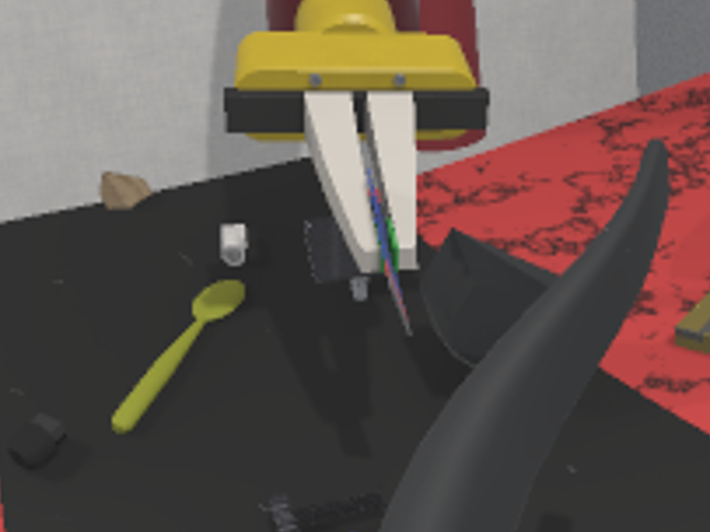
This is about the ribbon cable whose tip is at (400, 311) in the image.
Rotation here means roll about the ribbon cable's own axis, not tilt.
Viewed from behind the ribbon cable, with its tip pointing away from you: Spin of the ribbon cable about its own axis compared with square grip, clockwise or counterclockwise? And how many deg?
clockwise, 13 degrees
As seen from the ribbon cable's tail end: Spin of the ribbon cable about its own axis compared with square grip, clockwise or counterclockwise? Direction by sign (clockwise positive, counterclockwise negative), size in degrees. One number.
13
